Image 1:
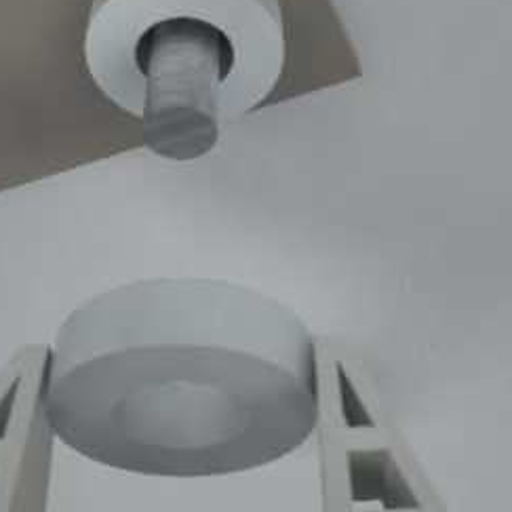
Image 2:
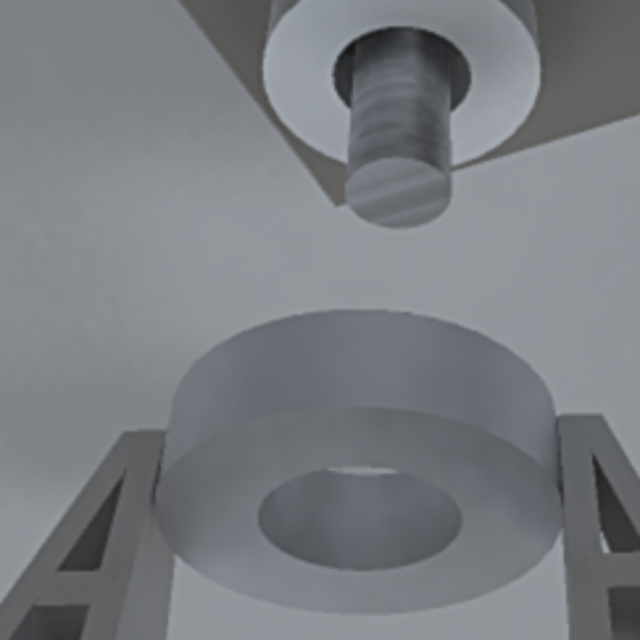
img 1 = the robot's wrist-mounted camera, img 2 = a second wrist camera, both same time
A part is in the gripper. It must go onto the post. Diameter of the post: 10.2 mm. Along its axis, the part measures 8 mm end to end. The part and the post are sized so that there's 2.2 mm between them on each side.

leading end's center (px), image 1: (185, 351)
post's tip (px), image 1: (179, 133)
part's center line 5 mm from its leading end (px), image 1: (183, 392)
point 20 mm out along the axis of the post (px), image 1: (171, 257)
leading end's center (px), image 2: (365, 423)
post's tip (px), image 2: (398, 194)
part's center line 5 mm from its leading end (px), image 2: (362, 484)
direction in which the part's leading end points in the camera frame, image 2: [-0.01, -0.65, 0.76]
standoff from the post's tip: 28.3 mm
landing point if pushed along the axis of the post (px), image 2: (378, 148)
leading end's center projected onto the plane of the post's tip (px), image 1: (193, 166)
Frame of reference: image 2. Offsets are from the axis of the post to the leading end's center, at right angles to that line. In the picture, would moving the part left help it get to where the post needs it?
No
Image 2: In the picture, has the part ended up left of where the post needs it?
Yes
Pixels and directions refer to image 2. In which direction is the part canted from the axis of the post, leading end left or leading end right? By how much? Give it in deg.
0.0 degrees
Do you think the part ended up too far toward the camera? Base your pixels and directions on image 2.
Yes
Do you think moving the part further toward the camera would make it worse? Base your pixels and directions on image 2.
Yes
